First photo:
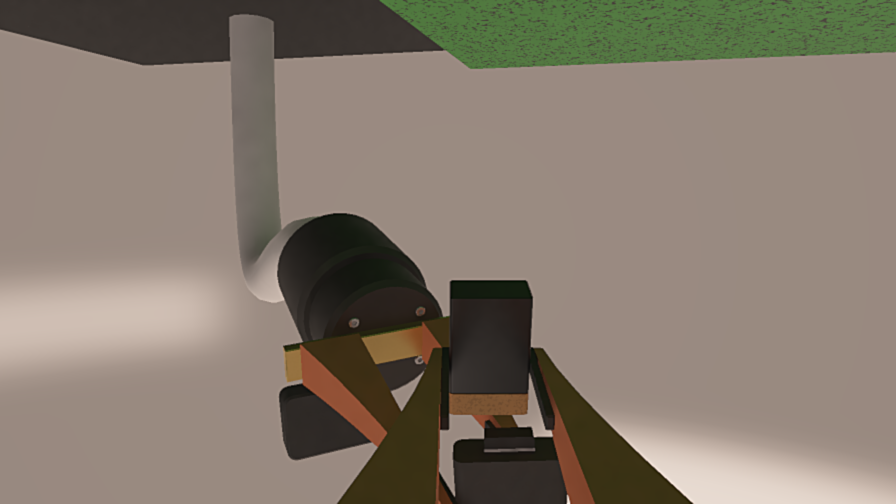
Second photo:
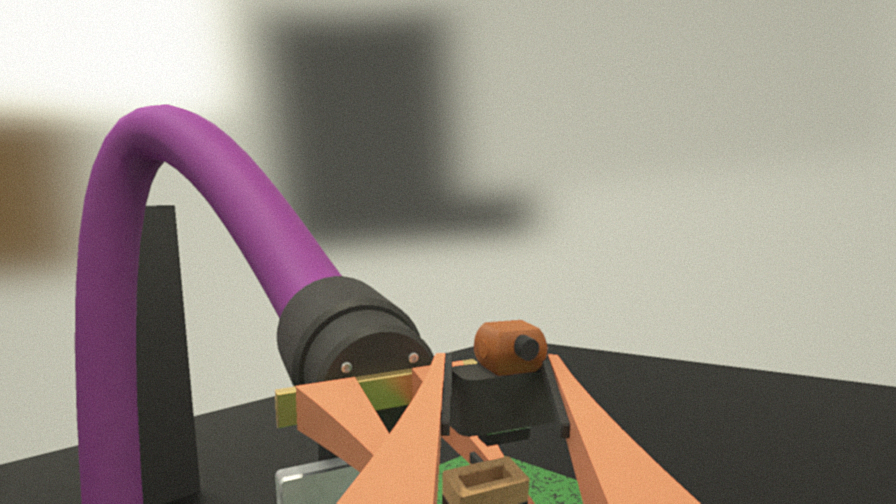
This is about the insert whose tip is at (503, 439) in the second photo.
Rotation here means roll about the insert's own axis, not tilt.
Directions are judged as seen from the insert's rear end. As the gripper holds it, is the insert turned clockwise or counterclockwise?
Counterclockwise
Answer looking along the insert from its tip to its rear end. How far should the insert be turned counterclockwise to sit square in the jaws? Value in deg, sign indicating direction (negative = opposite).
27
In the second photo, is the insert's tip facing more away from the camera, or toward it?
Away
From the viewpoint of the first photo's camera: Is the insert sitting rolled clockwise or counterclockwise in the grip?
Clockwise
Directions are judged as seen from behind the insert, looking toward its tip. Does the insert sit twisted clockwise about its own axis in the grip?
No
